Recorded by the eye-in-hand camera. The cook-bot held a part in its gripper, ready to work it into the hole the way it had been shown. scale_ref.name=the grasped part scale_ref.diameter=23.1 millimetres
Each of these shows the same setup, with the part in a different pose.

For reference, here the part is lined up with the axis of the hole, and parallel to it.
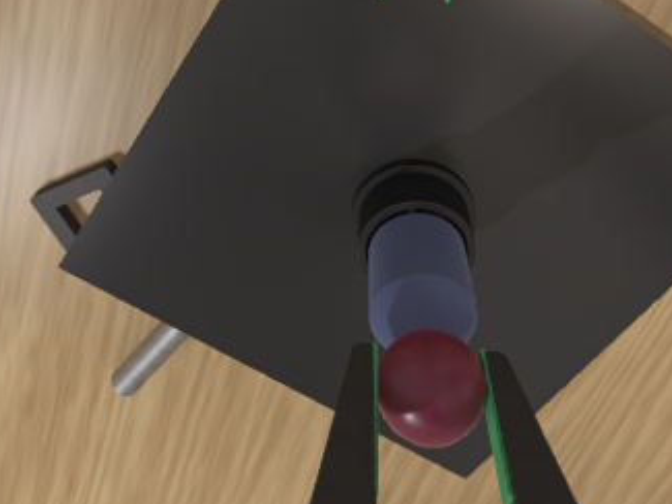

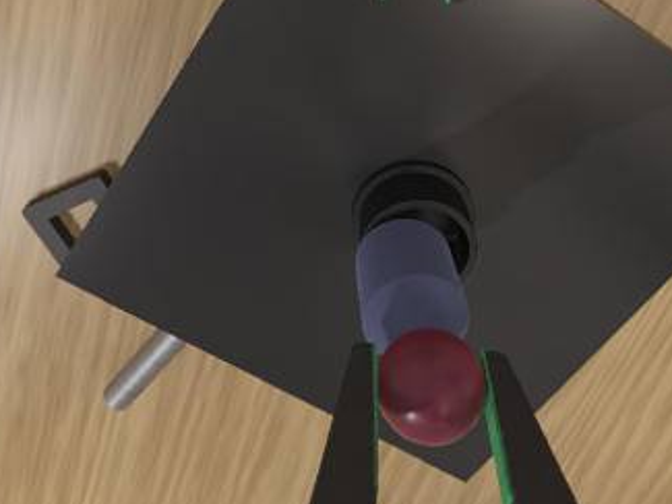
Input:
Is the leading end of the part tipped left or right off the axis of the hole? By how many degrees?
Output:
2.9 deg left

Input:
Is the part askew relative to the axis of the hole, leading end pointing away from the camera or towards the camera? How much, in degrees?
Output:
1.3 deg away
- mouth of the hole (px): x=418, y=251
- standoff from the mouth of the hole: 1.5 mm
